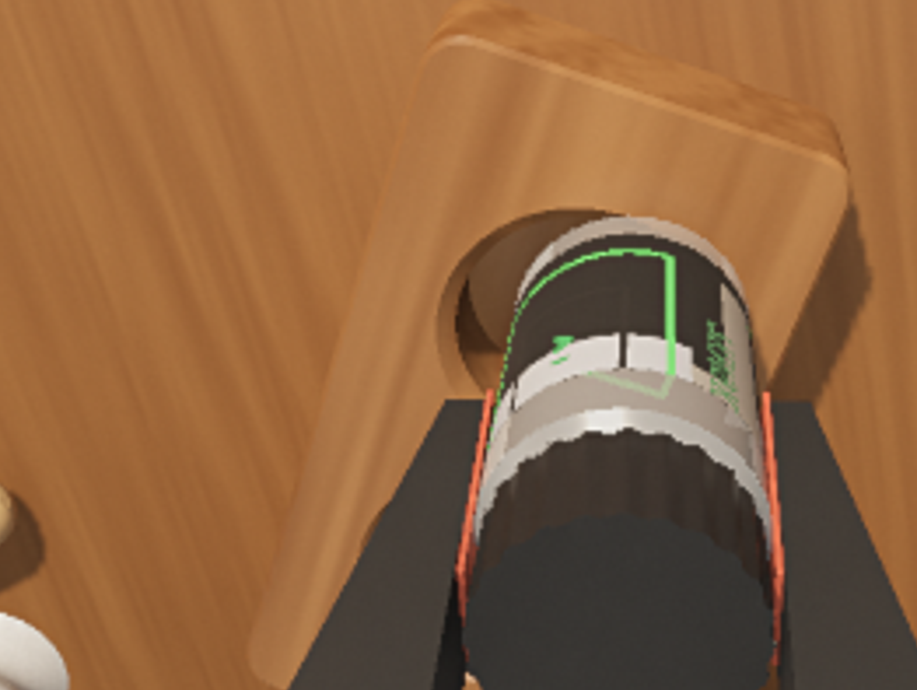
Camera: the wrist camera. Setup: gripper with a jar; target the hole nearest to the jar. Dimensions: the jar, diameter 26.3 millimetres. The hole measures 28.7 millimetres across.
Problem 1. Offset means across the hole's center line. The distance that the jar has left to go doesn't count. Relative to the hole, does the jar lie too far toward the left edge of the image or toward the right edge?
It lies too far toward the right edge.
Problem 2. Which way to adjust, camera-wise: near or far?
Far.
